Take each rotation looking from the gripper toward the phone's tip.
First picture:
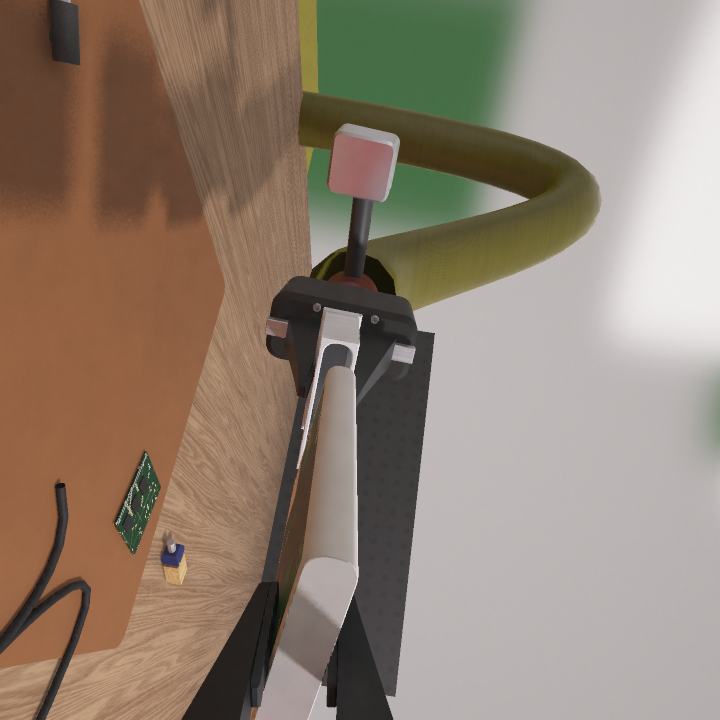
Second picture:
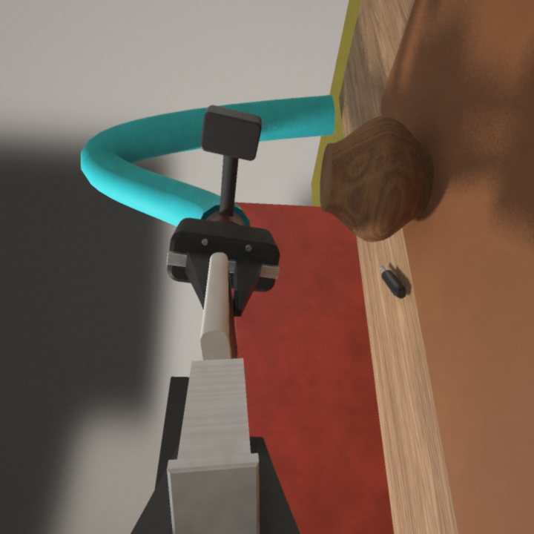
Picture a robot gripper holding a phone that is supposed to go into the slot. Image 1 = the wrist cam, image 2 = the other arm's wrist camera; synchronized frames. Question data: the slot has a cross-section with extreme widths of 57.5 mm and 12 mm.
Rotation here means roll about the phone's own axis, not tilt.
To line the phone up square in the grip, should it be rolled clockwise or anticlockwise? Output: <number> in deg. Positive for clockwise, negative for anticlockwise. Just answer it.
-15
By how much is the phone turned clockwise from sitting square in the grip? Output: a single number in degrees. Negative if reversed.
+15
